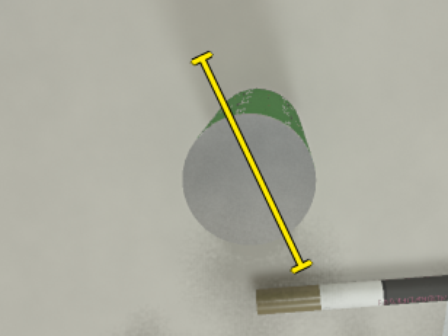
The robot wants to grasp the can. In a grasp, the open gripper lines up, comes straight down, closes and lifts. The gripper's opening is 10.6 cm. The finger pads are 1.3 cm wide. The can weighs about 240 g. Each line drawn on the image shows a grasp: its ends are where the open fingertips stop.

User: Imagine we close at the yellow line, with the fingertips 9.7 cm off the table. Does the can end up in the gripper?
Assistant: Yes.
